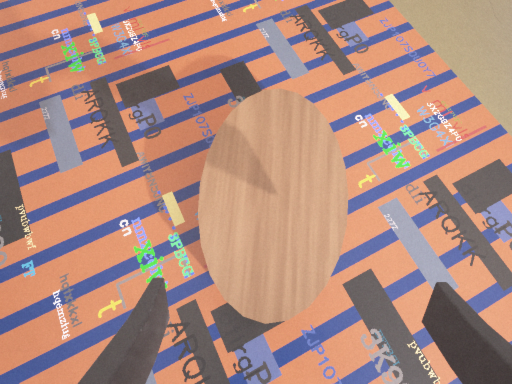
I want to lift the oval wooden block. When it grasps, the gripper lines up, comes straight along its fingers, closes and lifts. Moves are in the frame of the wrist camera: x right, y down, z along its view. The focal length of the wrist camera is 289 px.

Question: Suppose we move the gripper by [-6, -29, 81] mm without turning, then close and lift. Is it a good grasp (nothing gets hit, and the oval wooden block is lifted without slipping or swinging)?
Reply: Yes
